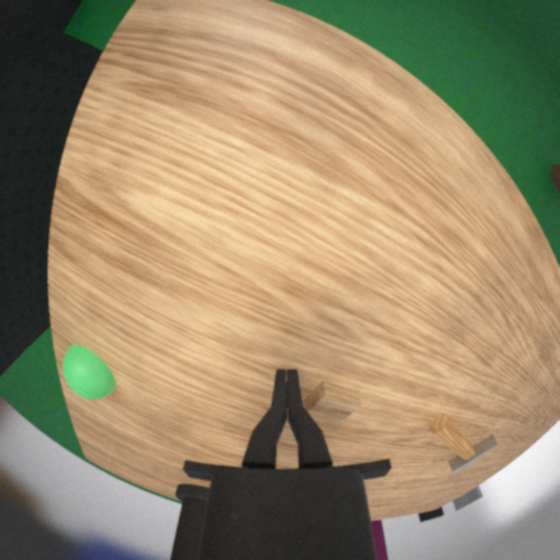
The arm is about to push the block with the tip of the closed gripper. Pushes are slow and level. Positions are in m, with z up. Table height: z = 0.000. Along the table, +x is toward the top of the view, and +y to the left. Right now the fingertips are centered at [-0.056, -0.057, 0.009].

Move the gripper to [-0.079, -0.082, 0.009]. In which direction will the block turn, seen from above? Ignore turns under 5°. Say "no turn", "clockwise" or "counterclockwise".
no turn

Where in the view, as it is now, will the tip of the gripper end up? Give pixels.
[323, 399]

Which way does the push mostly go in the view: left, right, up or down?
right

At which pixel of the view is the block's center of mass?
[332, 402]

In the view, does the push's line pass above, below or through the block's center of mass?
Through it
